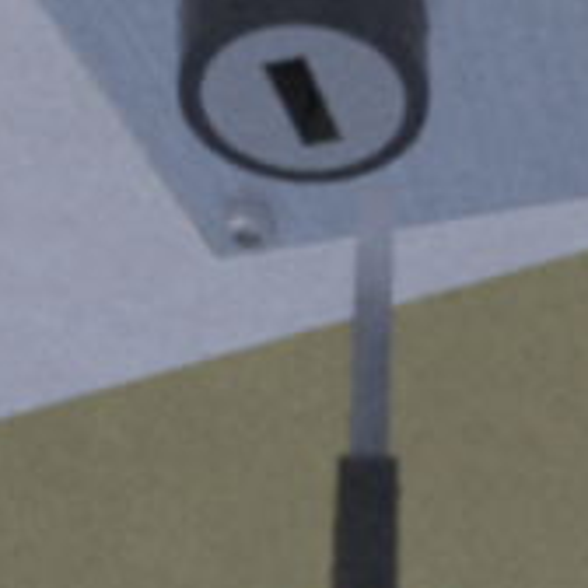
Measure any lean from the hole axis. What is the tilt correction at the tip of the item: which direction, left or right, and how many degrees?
Left, 2°
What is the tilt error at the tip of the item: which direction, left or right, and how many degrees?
Right, 2°
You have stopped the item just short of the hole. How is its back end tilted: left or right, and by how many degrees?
Left, 2°
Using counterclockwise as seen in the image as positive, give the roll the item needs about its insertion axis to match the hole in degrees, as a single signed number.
17
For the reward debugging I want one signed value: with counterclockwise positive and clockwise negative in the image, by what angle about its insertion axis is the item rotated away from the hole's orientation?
-17°
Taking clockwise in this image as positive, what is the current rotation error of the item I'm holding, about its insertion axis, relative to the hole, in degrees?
+17°
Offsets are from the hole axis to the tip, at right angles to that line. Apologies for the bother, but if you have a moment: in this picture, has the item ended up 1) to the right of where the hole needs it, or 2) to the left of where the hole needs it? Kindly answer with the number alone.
1
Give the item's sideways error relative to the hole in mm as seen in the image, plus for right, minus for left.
+4.9 mm
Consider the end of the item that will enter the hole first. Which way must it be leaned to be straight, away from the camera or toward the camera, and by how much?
Toward the camera, 10°
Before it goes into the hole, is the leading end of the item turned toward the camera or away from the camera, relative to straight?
away
